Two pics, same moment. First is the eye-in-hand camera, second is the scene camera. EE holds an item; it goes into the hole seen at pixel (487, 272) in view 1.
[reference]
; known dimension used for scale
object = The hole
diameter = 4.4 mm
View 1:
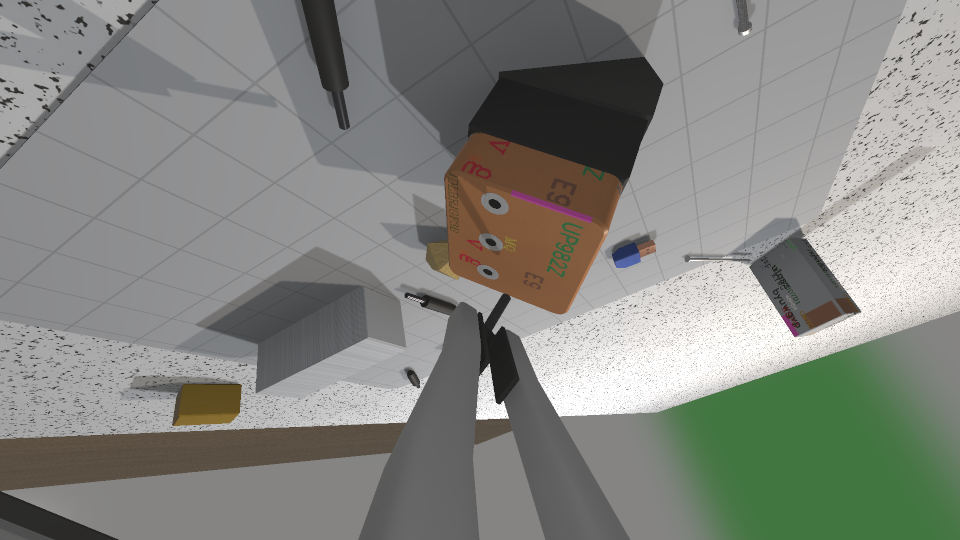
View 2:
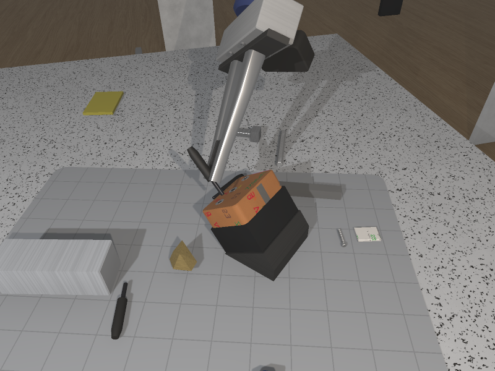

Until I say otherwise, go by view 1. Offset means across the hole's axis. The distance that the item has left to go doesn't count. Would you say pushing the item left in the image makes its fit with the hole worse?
No
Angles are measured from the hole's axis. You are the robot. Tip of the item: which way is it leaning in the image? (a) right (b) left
a
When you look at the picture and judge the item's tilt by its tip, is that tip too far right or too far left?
The tip is too far right.
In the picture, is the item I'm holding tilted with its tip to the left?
No
